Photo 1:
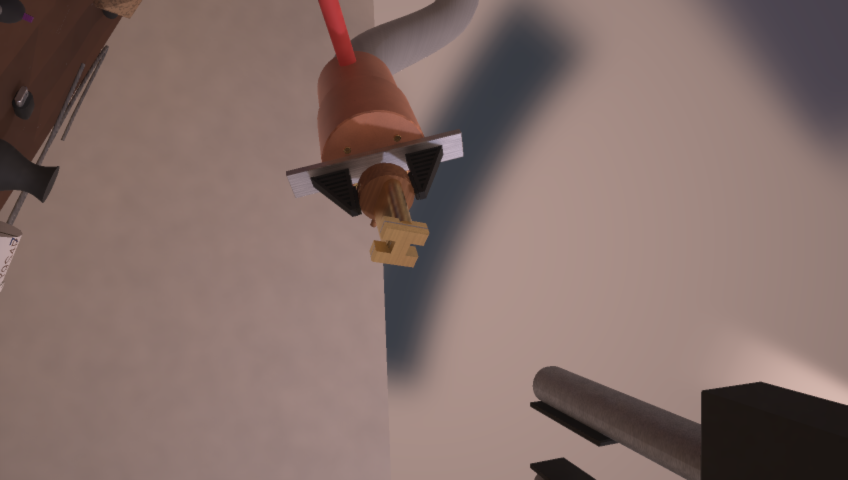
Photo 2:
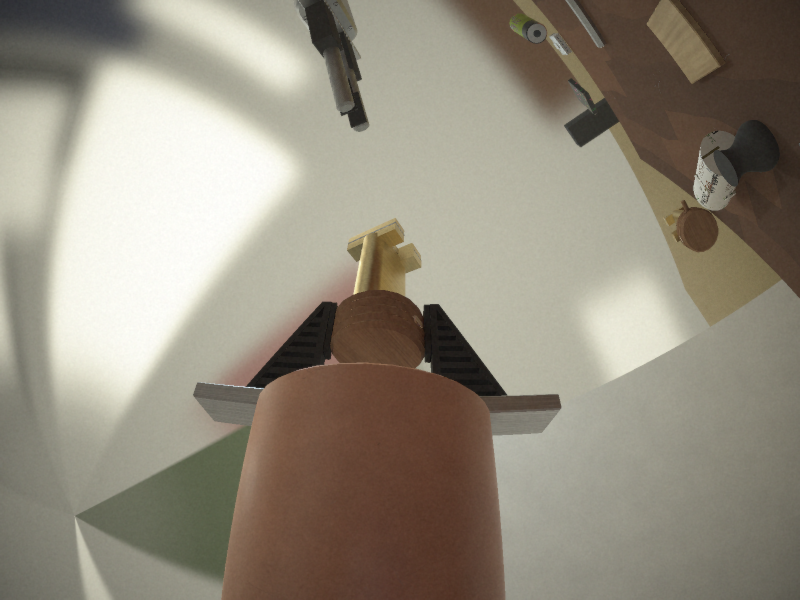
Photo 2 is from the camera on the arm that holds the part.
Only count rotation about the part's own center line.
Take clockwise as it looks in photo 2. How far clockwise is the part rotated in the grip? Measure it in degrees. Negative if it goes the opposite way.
-30
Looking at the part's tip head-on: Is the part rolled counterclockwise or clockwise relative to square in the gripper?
Clockwise
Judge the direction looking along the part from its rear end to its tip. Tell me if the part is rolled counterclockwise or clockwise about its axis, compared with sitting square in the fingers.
Counterclockwise
